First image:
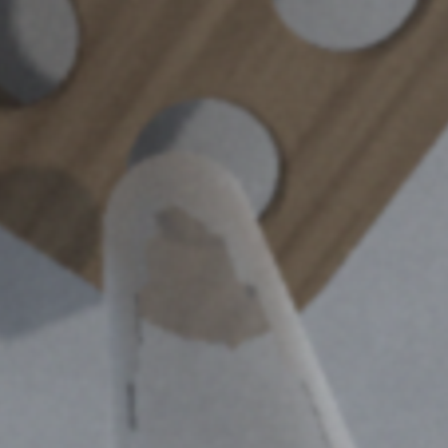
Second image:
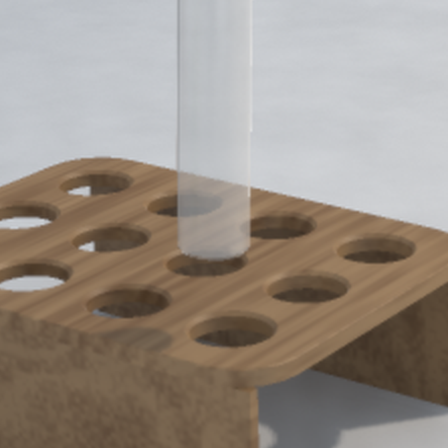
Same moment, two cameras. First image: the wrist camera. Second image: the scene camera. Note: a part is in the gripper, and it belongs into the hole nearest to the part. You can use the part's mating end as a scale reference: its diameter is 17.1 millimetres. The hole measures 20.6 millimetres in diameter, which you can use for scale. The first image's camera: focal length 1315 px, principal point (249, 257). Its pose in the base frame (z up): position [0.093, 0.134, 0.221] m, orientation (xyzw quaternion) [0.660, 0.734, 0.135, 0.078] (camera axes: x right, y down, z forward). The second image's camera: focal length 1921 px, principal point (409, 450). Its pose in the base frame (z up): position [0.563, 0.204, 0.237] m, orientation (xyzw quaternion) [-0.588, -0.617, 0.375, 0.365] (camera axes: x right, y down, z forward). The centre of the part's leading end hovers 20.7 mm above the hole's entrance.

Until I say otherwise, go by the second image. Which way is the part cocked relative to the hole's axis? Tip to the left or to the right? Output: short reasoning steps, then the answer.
Tip at (213, 249)
50 mm back along its center line: (214, 40)
If it were straight, that would be at (205, 41)
The difference has a component of 9.5 px to the right
At about 4.42 px/mm, that's 9.5 / 4.42 = 2.1 mm
Its tail end leans asin(2.1 / 50) = 2° that way, so its tip points to the left
Final answer: Left
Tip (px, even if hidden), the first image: (177, 220)
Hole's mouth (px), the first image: (203, 176)
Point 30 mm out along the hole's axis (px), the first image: (211, 242)
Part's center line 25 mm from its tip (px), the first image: (191, 285)
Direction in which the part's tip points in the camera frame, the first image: [-0.11, -0.28, 0.95]
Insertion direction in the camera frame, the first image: [-0.06, -0.30, 0.95]
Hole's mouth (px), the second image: (231, 328)
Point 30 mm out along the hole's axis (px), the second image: (227, 211)
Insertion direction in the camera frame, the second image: [-0.01, 0.89, 0.45]
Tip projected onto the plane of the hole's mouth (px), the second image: (216, 329)
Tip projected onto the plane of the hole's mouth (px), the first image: (175, 178)

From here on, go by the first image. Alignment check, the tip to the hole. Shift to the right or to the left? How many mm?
3.7 mm right

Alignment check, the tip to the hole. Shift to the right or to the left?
Right
